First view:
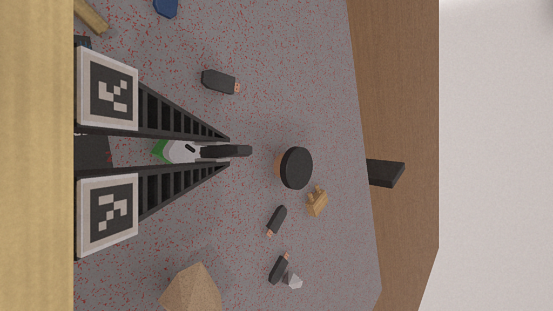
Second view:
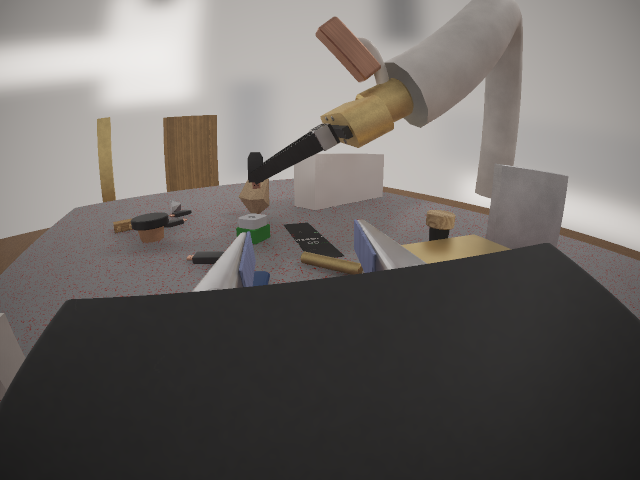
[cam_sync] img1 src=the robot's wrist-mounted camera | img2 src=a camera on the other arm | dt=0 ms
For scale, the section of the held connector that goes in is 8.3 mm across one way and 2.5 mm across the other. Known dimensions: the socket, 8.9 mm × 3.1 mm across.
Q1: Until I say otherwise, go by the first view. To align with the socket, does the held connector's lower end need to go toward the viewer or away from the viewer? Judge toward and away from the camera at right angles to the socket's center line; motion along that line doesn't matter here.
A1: Away
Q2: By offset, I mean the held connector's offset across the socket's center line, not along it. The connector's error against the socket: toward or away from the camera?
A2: Toward
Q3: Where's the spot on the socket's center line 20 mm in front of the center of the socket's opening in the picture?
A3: (205, 150)
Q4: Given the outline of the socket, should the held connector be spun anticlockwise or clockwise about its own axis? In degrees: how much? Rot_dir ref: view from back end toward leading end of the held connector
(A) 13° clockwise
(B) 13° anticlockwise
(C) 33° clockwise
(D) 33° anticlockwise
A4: C
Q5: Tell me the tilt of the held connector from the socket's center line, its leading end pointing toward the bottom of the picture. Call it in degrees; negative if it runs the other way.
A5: +7
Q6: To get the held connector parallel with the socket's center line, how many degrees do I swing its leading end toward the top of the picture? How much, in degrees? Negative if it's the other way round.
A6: +7
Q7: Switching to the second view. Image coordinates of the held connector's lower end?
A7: (256, 188)
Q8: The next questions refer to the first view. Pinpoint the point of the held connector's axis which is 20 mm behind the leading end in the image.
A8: (225, 151)
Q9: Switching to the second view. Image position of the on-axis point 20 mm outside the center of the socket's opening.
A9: (251, 197)
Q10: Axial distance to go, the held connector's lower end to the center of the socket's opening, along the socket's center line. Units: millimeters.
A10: 29 mm
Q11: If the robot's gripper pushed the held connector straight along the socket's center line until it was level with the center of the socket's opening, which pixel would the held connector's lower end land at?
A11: (257, 216)
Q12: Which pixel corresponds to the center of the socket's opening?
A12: (252, 216)
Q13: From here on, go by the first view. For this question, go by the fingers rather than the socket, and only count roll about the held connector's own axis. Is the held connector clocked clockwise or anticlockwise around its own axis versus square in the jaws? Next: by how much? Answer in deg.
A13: 0°
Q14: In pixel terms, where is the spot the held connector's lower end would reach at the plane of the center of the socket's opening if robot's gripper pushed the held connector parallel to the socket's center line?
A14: (182, 149)
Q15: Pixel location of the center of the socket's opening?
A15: (190, 148)
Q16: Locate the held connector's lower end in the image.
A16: (205, 152)
